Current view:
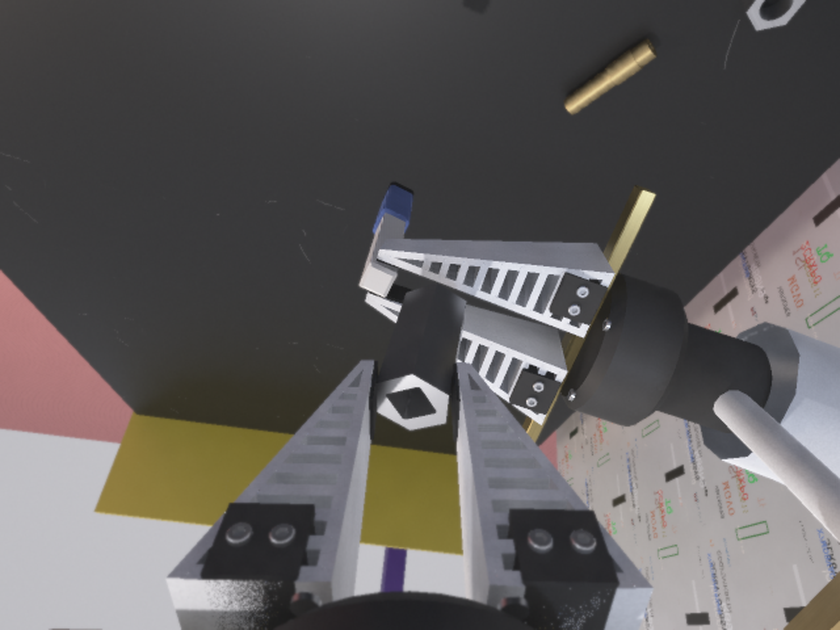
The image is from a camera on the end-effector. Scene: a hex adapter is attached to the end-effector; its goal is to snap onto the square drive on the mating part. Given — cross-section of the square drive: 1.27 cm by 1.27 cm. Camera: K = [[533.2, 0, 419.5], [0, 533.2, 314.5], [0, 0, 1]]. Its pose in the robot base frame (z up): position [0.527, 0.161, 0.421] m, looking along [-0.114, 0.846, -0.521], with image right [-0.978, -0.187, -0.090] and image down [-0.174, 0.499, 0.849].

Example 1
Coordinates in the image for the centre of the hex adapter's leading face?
[435, 310]
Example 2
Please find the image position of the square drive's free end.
[377, 281]
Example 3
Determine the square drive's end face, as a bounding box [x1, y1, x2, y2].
[361, 265, 394, 296]
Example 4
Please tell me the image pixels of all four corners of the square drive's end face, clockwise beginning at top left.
[371, 265], [394, 276], [383, 296], [361, 286]
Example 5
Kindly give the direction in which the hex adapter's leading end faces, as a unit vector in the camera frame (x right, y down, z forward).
[0.18, -0.62, 0.76]
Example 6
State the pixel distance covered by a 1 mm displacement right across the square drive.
2.4
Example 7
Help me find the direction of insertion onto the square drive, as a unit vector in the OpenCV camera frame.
[0.03, -0.45, 0.89]
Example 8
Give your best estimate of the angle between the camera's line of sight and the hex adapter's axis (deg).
40°
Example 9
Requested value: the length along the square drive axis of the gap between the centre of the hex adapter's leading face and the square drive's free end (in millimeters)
16.5 mm
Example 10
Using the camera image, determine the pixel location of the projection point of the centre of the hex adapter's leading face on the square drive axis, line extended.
[373, 297]
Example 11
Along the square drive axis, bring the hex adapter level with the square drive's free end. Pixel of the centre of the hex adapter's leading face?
[435, 292]
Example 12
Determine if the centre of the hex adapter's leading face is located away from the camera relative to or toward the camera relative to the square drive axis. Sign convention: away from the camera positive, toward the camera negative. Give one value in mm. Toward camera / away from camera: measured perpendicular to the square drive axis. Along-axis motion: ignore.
2.3
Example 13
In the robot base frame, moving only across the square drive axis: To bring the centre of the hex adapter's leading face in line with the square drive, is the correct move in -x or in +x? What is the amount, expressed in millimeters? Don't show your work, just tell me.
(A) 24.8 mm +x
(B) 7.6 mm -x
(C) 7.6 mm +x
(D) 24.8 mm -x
A
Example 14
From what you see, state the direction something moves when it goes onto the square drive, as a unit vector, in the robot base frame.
[-0.05, 0.52, -0.85]
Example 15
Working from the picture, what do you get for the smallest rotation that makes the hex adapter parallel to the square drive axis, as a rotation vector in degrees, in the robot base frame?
[14, -5, -4]
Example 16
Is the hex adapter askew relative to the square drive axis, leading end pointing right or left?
Right
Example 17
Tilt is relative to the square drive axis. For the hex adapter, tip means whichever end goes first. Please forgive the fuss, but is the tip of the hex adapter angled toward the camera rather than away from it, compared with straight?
Yes
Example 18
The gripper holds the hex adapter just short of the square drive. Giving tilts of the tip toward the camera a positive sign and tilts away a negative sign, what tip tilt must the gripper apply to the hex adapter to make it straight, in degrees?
-13°
